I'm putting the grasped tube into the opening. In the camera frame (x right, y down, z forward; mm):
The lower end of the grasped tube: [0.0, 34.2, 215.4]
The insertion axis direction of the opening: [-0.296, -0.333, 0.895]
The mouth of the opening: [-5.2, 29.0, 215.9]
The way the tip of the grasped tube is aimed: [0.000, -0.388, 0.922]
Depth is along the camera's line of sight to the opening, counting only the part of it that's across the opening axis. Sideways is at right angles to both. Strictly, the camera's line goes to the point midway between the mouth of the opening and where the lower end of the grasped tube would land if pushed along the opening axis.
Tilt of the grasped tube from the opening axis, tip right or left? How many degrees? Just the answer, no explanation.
right, 16°
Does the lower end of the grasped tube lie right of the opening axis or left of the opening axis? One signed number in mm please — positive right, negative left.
+1.7
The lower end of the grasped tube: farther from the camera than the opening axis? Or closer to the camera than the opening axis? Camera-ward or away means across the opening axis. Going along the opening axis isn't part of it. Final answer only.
farther
